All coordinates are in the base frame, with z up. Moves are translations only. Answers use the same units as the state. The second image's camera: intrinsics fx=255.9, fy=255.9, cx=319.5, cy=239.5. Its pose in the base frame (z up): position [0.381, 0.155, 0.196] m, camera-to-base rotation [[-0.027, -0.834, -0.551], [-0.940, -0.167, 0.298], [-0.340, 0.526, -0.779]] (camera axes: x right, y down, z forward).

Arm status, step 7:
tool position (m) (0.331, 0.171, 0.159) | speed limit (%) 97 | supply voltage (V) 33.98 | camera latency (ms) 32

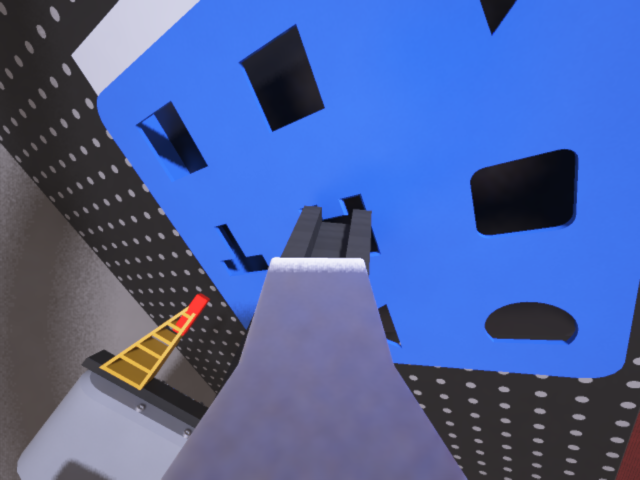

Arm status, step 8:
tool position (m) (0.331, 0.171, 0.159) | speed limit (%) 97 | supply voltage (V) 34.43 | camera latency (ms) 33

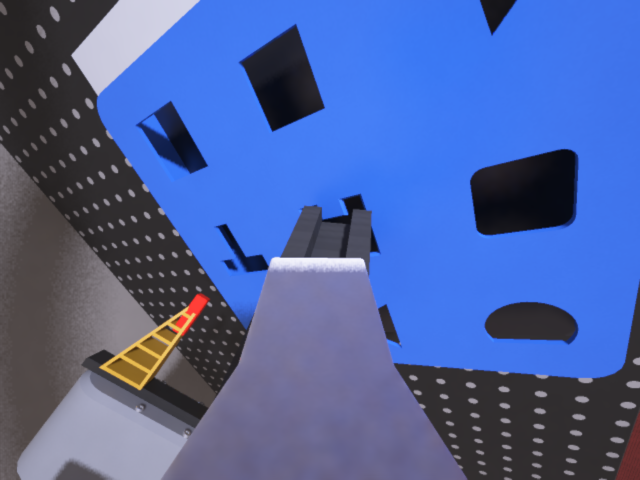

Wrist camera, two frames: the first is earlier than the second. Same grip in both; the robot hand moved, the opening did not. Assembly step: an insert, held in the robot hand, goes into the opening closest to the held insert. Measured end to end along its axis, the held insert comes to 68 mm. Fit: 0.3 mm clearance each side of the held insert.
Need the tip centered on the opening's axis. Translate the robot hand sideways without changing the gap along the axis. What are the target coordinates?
(0.331, 0.171, 0.159)
